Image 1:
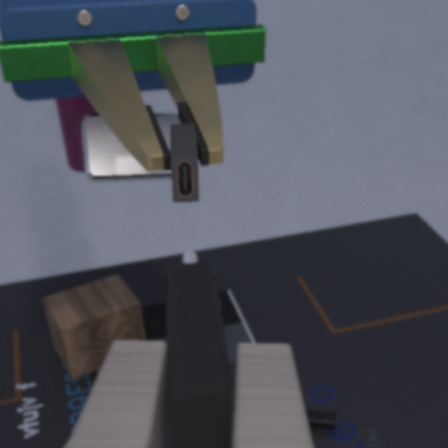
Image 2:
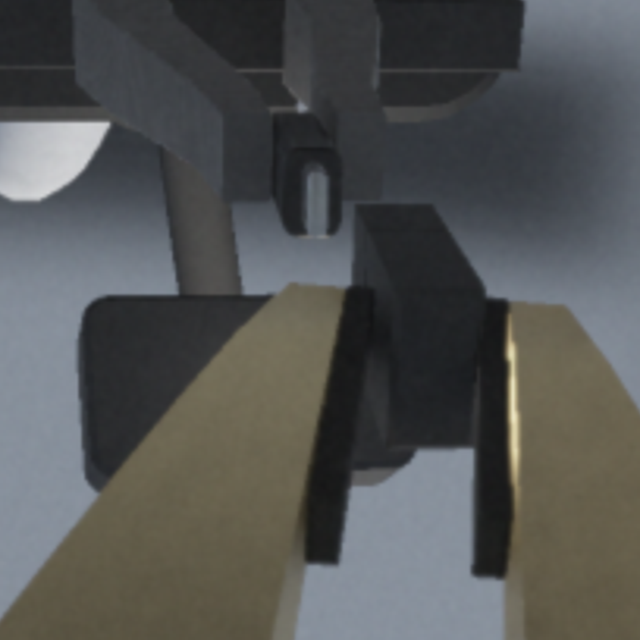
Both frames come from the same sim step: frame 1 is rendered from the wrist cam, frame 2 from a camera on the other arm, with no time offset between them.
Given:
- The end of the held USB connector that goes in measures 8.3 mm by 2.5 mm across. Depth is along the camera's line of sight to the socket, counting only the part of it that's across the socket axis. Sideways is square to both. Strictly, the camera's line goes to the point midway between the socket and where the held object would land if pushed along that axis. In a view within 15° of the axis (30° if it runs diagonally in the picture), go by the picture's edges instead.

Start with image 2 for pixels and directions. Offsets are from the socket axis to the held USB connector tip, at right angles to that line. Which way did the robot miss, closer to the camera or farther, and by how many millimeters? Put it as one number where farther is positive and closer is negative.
+8.4 mm
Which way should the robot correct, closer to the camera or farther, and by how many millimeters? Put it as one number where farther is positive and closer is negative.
-8.4 mm
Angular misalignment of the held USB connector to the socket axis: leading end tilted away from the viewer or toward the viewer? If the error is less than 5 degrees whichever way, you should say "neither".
neither
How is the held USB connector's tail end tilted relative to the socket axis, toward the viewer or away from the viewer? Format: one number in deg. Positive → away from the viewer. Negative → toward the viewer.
3
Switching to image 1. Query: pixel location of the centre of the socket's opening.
(185, 179)
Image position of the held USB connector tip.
(190, 272)
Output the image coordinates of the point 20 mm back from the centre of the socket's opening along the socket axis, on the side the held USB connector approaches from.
(187, 214)
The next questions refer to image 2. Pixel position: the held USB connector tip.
(317, 204)
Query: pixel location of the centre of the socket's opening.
(390, 275)
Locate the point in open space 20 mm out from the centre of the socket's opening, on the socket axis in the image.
(361, 215)
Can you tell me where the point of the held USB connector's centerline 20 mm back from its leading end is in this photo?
(304, 175)
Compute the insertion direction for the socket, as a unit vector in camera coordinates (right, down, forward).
[0.15, 0.45, -0.88]
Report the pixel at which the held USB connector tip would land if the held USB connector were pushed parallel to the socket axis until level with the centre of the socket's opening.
(385, 377)
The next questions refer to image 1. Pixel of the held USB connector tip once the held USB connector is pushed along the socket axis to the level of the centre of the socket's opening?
(183, 143)
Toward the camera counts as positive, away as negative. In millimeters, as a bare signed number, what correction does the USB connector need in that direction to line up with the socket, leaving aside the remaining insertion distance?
-9.3
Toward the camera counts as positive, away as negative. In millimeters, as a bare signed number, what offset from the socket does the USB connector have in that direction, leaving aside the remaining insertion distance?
9.3
